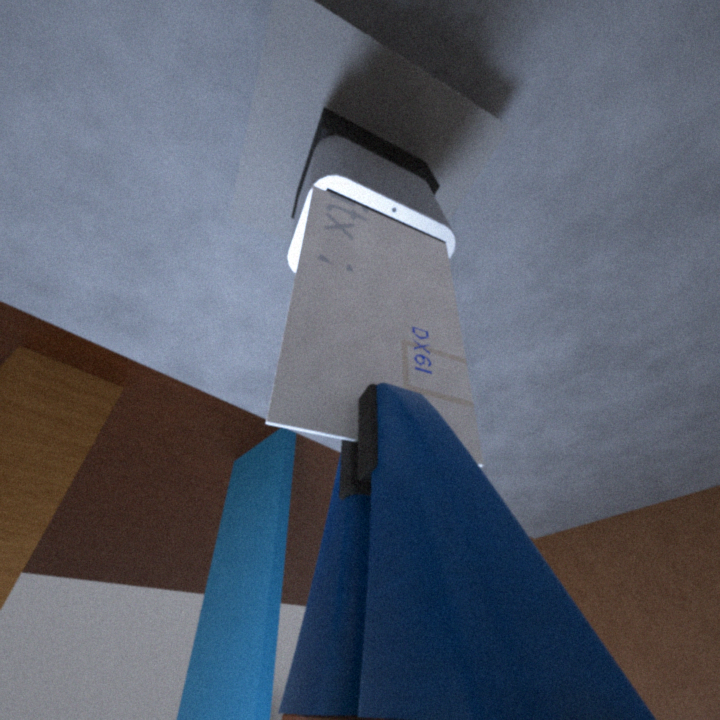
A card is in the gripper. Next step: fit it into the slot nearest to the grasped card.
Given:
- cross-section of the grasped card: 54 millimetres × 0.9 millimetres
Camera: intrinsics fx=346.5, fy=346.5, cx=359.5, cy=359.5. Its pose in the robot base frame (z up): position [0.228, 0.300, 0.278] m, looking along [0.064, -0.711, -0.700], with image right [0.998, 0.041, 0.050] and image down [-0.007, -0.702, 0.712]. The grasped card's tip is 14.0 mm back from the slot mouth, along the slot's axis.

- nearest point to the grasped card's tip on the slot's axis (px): (393, 234)

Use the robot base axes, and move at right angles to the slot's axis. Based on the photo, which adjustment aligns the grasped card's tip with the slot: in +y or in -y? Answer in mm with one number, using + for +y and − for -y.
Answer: -6.2
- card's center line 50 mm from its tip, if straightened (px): (402, 298)

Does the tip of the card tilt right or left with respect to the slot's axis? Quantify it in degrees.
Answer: right, 7.4 deg

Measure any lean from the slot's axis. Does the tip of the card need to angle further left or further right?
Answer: Further left
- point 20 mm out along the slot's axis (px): (395, 241)
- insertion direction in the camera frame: [-0.05, -0.71, 0.70]

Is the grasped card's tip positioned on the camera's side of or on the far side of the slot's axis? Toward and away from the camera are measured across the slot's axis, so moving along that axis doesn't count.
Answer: camera's side

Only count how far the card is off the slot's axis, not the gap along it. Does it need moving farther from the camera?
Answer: Yes.
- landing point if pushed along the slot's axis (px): (380, 202)

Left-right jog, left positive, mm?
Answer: -2.0 mm

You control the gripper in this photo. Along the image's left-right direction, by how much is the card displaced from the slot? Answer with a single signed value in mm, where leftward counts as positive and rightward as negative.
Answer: +2.0 mm
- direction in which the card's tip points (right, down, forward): [0.03, -0.83, 0.56]

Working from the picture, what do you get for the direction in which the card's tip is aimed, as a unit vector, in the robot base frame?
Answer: [0.07, 0.18, -0.98]

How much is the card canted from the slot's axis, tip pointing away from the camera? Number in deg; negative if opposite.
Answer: -8.7

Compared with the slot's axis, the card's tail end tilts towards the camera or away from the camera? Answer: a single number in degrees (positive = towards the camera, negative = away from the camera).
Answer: -8.7

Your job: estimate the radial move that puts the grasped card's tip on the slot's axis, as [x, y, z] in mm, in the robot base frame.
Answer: [4.3, -6.2, 0.0]

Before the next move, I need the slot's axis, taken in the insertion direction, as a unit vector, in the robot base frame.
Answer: [0.00, 0.00, -1.00]
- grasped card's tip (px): (384, 217)
